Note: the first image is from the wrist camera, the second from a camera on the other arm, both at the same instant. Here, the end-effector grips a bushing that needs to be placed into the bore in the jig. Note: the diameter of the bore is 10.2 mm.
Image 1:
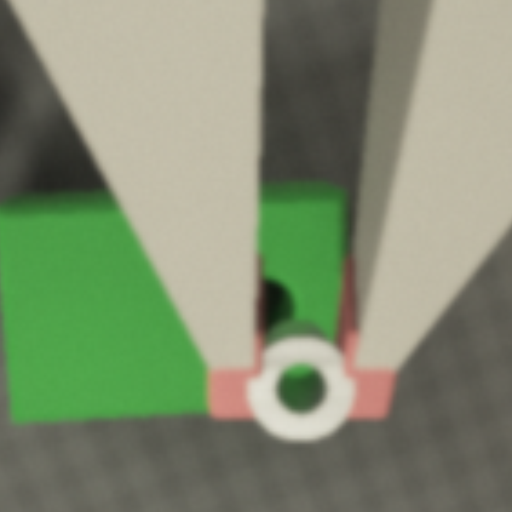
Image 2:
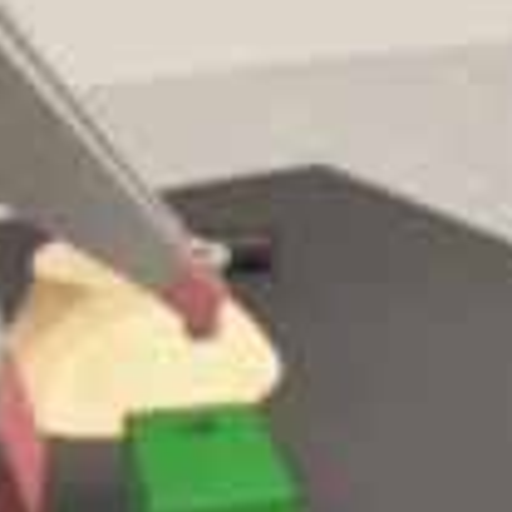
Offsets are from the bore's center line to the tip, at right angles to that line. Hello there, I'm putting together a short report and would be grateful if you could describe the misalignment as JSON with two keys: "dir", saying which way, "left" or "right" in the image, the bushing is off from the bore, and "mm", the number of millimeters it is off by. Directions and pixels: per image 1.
{"dir": "right", "mm": 2.5}
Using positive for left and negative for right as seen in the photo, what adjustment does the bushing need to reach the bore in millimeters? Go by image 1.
+2.5 mm
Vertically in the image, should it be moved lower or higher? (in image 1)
Higher
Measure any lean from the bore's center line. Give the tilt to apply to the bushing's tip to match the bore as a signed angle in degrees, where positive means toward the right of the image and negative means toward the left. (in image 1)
-5°
